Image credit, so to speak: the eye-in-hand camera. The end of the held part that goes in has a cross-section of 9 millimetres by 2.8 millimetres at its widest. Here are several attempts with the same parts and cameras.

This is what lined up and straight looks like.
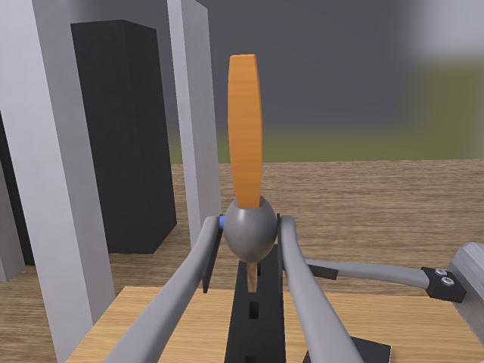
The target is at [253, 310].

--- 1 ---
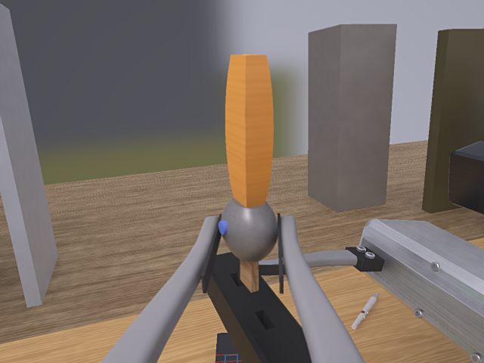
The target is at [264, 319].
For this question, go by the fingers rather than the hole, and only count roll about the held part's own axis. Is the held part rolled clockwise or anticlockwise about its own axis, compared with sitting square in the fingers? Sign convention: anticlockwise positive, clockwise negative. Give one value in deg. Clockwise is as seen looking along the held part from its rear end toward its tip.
30.0
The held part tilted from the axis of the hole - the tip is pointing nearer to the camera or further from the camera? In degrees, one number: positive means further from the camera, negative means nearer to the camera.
0.0
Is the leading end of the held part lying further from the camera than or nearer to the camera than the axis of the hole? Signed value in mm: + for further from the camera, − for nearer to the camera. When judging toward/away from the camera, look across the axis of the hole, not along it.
5
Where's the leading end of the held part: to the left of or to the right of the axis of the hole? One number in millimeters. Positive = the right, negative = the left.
-5
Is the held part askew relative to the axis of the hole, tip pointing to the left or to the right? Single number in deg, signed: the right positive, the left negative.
0.0
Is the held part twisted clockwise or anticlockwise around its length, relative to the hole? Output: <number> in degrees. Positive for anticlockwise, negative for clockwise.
3.9
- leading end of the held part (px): [249, 285]

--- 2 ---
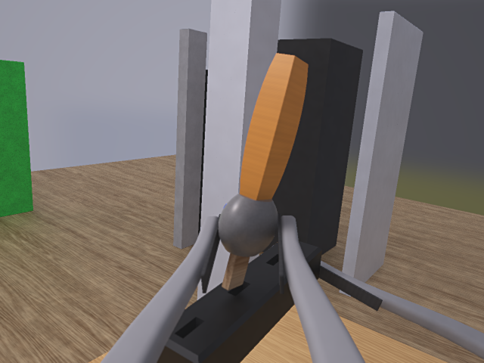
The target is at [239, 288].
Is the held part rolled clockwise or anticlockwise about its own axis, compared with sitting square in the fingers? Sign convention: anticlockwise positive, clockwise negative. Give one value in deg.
-29.5
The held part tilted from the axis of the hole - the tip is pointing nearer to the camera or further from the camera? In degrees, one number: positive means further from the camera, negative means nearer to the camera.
-7.5
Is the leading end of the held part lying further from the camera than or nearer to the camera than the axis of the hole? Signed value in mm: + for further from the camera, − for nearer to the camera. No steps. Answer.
-4
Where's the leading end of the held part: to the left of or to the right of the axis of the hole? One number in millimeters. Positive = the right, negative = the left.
-3
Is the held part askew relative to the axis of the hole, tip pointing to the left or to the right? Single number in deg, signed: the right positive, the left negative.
-11.9
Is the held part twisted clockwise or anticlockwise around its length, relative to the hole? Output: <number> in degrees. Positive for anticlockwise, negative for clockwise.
-1.2
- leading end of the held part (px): [232, 285]

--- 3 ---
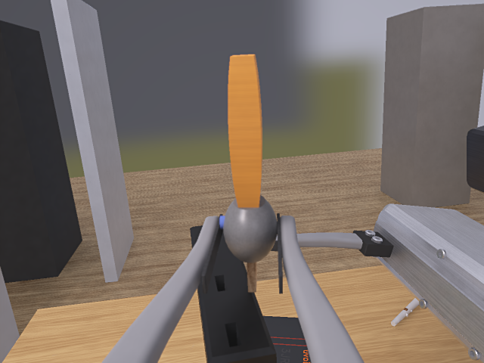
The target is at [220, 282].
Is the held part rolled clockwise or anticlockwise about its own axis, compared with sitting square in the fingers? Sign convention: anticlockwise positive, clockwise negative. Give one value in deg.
0.0
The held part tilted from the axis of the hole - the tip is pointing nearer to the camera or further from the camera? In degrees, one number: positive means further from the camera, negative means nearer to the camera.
0.0
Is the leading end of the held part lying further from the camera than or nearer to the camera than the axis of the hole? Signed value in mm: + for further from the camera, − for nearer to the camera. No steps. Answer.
-3
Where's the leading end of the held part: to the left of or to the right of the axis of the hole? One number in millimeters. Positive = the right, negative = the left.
11
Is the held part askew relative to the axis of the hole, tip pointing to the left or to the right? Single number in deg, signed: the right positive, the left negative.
0.0
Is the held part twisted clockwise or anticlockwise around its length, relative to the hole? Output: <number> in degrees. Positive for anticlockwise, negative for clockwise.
-15.1
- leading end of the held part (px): [252, 284]

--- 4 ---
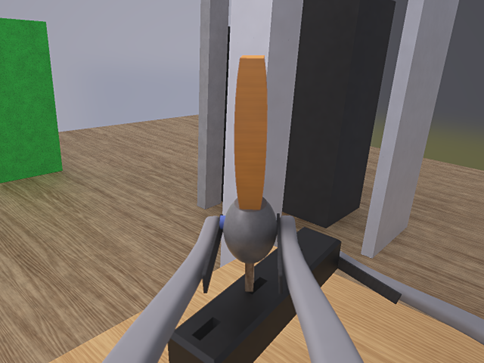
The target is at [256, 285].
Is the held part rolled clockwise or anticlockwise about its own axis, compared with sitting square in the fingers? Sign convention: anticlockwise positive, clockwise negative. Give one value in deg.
-0.1
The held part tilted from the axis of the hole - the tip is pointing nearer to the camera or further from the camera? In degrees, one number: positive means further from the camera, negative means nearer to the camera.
-0.6
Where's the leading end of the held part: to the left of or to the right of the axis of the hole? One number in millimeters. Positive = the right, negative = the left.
-2
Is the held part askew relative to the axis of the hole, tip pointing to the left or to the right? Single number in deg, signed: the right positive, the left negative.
1.2
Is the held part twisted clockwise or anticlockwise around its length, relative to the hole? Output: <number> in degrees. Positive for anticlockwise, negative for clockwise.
33.4
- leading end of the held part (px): [249, 283]
